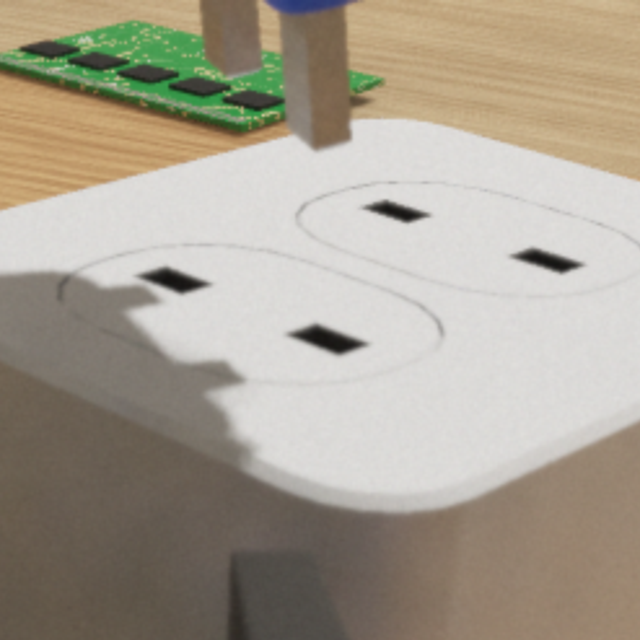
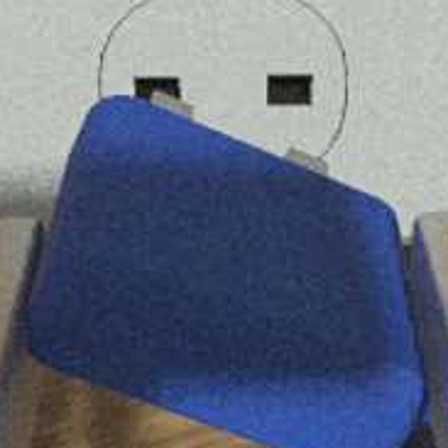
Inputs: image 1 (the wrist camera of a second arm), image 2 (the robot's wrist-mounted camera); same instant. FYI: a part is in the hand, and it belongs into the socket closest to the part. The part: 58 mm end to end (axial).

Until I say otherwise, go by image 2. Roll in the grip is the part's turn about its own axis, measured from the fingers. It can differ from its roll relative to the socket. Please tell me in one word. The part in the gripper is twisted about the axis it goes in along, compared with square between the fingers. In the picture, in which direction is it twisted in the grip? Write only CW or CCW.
CW

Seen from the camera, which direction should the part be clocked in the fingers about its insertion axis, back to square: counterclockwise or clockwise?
counterclockwise

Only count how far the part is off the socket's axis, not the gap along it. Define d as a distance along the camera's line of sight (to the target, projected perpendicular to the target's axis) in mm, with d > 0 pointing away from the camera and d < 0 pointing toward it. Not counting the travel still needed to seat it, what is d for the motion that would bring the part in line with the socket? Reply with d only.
-0.8

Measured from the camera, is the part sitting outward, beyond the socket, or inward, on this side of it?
Outward

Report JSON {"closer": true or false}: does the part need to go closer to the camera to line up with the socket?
{"closer": true}

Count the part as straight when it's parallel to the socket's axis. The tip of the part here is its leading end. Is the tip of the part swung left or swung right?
It's swung right.

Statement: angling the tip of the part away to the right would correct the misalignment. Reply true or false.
false

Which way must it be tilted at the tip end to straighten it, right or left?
left

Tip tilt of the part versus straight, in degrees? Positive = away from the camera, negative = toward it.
-11°

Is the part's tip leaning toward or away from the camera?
It's leaning toward the camera.

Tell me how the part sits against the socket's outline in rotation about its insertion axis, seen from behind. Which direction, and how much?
Clockwise, 26 degrees

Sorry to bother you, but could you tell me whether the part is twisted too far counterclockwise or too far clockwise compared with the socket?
Clockwise

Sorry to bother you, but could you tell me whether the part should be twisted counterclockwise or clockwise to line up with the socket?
Counterclockwise

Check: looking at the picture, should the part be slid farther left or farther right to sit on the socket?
Farther left
